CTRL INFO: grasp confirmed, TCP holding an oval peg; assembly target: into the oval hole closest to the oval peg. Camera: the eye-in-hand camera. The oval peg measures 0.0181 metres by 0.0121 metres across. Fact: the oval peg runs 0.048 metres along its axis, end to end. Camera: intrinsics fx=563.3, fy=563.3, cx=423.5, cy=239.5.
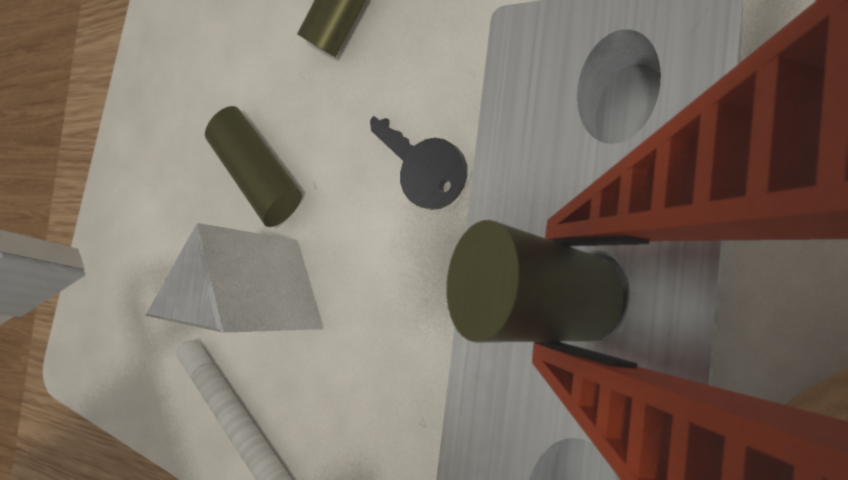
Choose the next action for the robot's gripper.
Tilt the oval peg's tail end 7 degrees to the right, pivoting on its tip. Move the oval peg 0.8 mm toward the top of the picture. Then guide it straight in.
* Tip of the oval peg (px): (594, 298)
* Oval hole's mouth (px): (596, 295)
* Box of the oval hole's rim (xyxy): [566, 252, 626, 338]
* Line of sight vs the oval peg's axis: 20 degrees
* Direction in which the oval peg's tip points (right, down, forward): [0.59, 0.14, 0.80]
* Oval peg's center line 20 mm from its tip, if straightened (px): (570, 296)
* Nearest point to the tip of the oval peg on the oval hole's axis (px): (594, 295)
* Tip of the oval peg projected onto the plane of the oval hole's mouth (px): (596, 299)
